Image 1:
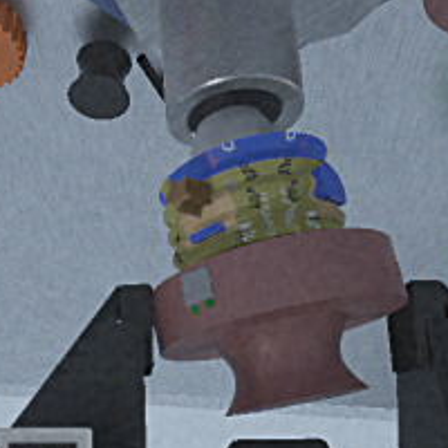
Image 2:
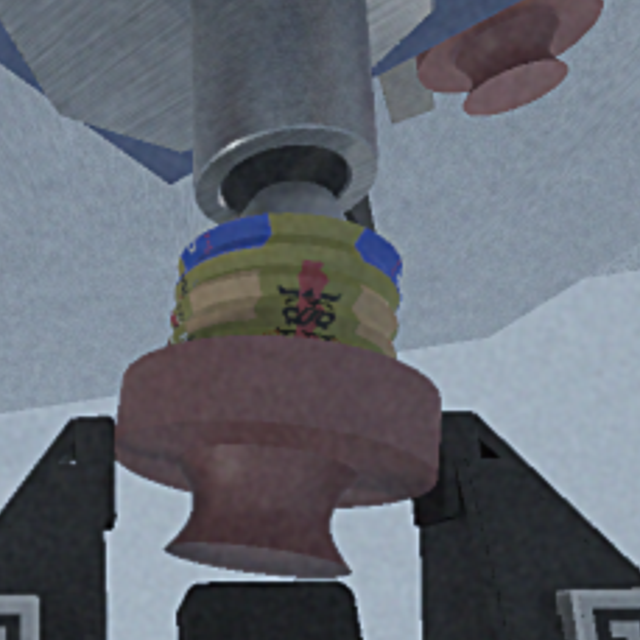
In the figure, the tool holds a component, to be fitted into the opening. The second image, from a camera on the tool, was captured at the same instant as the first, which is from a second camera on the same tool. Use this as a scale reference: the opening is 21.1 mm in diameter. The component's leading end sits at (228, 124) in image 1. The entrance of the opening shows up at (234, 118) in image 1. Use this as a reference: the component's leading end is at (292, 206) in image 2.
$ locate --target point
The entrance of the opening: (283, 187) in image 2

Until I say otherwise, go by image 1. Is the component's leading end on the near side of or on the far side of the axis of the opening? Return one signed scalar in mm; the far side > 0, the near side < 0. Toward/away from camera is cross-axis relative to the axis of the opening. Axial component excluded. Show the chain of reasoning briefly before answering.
Image 1: tip at (228, 124), opening at (234, 118)
Image 2: tip at (292, 206), opening at (283, 187)
Let g be the gap along the axis, d the offset away from image 1's camera, and s the offset to the right in image 1
s ≈ -1.5 mm
In image 1 it looks 1.1 mm out along the axis: 0.86 g + 0.51 d = 1.1
In image 2 it looks 3.3 mm out along the axis: 0.83 g - 0.55 d - 0.04 s = 3.3
Solving: g = 2.5 mm, d = -2.1 mm
So: -2.1
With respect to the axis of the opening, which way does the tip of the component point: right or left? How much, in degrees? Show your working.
Tip at (228, 124)
50 mm back along its center line: (281, 342)
If it were straight, that would be at (247, 346)
The difference has a component of 33.8 px right
At about 5.05 px/mm, that's 33.8 / 5.05 = 6.7 mm
Its tail end leans asin(6.7 / 50) = 8° that way, so its tip points left
So: left, 8°
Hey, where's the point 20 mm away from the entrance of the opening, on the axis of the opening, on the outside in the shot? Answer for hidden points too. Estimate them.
(242, 201)
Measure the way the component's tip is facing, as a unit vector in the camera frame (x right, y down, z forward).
[-0.18, -0.96, 0.21]
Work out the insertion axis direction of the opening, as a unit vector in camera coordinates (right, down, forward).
[-0.04, -0.98, 0.20]
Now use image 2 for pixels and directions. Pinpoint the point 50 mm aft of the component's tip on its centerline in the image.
(263, 484)
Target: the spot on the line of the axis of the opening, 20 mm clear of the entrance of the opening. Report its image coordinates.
(288, 294)
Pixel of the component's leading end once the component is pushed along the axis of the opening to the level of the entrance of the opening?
(292, 193)
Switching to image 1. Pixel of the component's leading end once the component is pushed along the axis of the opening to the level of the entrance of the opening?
(227, 114)
